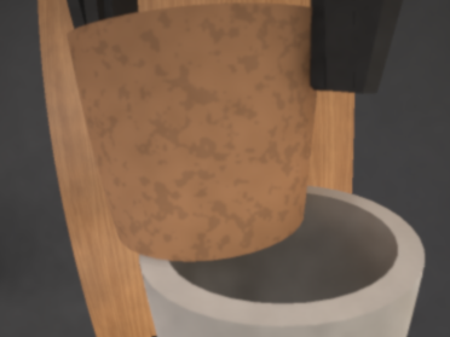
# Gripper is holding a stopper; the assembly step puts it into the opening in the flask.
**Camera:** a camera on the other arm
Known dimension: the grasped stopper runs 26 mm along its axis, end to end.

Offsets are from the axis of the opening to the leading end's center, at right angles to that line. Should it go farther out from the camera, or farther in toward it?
Farther in toward the camera, 6.6 mm.

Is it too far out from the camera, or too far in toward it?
Too far out from the camera, 6.6 mm.

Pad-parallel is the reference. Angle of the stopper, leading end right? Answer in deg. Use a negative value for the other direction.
-2
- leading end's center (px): (209, 212)
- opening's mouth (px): (281, 233)
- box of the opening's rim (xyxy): [166, 191, 397, 303]
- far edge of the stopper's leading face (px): (213, 181)
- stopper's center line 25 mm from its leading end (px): (195, 21)
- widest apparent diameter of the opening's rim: 231 px
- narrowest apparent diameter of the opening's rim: 111 px
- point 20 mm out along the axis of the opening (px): (281, 64)
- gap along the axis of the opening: 0.3 mm
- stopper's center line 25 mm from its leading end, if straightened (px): (195, 21)
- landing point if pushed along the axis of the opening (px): (209, 215)
